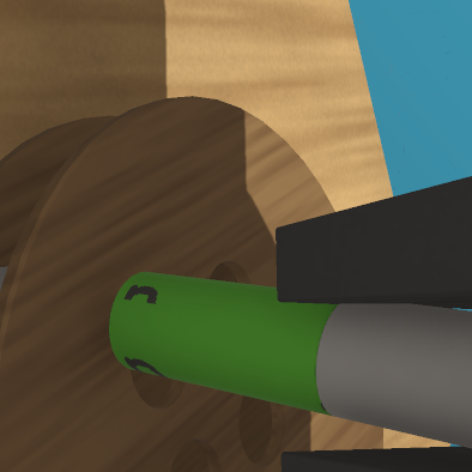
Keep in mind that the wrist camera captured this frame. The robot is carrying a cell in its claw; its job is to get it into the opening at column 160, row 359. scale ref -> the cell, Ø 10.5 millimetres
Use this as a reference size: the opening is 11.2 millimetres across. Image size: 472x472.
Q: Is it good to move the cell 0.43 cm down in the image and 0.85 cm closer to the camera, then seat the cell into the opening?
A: No. That move goes the wrong way. Tilt the cell's back end 9° up in the image, pivoting on its tip. Shift the cell 0.43 cm down in the image and 0.85 cm farther from the camera. Then guide it straight in.
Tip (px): [138, 320]
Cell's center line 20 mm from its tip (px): [327, 353]
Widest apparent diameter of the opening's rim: 98 px
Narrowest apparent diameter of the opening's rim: 59 px
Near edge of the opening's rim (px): [129, 359]
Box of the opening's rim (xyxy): [129, 311, 188, 408]
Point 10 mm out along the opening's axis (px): [241, 362]
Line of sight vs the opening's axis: 55°
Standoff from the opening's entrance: 0.33 cm
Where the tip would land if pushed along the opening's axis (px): [112, 320]
